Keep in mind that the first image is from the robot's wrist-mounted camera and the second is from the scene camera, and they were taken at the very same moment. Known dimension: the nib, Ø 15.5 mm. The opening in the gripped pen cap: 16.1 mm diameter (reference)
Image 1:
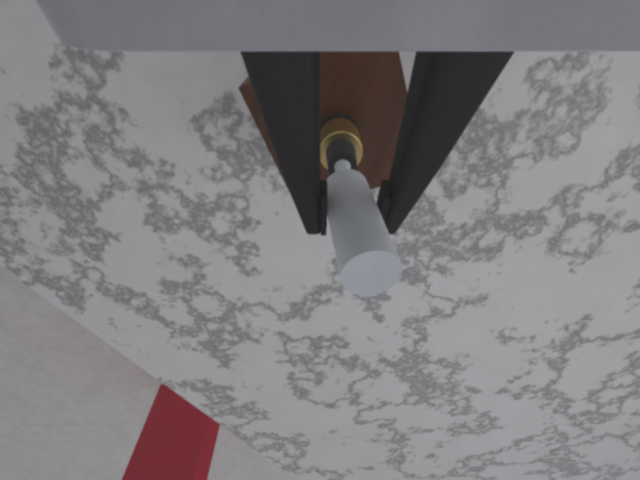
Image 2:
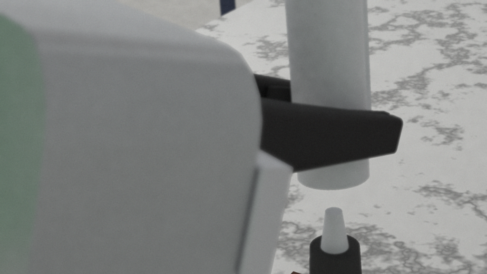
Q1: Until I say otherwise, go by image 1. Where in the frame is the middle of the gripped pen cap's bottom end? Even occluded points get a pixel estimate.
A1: [345, 189]
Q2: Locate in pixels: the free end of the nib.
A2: [343, 177]
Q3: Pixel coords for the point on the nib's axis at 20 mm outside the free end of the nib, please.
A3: [346, 200]
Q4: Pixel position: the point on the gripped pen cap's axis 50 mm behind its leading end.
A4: [371, 273]
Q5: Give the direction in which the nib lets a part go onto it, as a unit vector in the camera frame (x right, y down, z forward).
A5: [0.00, -0.60, 0.80]
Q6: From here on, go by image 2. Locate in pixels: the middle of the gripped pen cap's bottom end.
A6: [333, 177]
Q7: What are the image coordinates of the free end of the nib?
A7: [333, 211]
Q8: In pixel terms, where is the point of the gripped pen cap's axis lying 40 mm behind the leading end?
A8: [324, 28]
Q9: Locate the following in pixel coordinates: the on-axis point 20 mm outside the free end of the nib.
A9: [331, 144]
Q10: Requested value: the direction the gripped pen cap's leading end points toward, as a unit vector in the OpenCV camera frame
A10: [0.09, 0.95, 0.30]
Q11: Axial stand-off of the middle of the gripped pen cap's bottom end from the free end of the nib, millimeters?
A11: 10.5 mm
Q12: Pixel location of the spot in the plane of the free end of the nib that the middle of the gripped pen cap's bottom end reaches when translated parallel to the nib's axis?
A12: [334, 211]
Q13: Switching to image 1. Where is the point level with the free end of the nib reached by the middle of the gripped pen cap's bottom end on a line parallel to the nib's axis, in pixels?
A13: [343, 178]
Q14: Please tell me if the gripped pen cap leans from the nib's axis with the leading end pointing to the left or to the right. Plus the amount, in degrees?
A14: left, 5.2°
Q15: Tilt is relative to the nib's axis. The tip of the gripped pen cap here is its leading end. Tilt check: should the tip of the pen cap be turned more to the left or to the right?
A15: right
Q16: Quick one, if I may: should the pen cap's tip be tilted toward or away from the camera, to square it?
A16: Away
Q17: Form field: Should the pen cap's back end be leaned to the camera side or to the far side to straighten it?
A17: The back end should be leaned 3.6° to the camera side.
